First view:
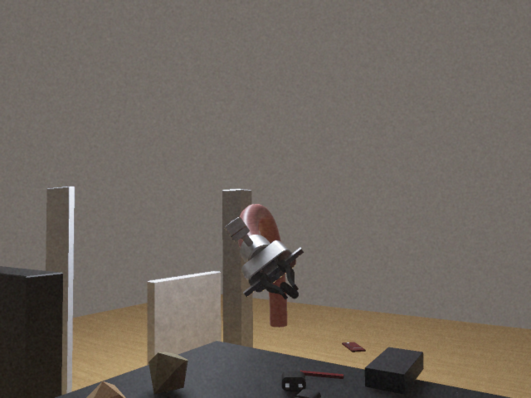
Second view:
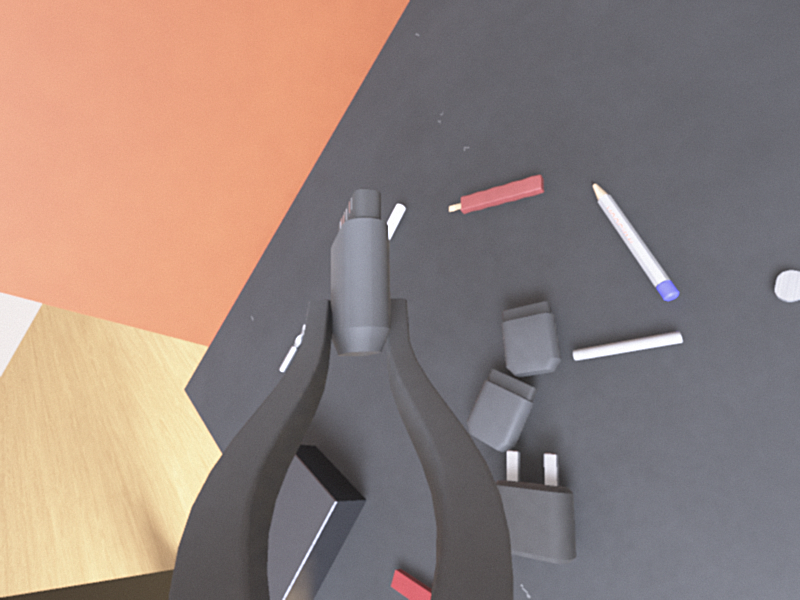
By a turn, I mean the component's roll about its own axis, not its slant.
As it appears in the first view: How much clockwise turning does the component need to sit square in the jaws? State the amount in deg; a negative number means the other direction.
15
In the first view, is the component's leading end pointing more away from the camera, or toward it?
toward
